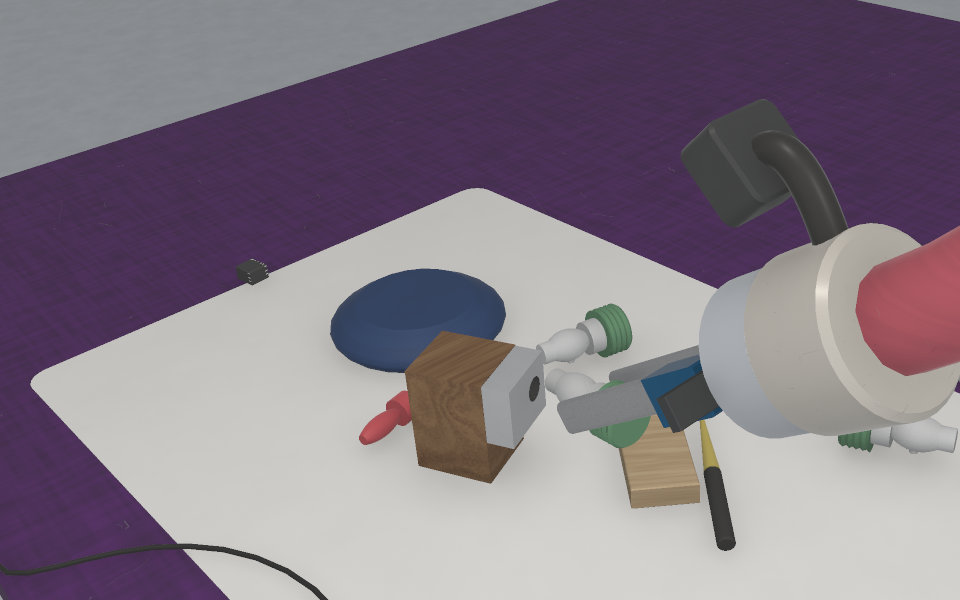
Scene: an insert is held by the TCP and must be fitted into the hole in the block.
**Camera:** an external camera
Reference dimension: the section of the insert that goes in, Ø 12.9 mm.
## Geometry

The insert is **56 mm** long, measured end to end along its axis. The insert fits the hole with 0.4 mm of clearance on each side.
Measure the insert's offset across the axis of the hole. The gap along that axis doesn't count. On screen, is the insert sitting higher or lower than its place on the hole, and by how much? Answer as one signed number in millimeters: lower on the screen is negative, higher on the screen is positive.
+6.8 mm
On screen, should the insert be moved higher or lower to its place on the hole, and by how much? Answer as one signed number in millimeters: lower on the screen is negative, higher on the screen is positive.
-6.8 mm
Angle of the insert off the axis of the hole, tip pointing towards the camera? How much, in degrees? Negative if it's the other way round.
-19.7
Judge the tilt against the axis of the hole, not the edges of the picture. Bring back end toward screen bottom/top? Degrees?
Toward screen top, 12.7°
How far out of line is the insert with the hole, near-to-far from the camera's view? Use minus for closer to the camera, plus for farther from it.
-4.8 mm
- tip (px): (553, 379)
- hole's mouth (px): (534, 388)
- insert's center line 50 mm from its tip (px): (623, 416)
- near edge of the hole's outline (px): (529, 388)
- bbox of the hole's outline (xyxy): [528, 376, 539, 401]
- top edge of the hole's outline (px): (536, 376)
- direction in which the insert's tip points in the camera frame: [-0.64, -0.31, 0.70]
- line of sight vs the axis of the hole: 68.2°
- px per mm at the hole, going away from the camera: 0.7
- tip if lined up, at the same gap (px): (554, 393)
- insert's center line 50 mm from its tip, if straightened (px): (645, 398)
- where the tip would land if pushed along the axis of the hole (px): (533, 375)
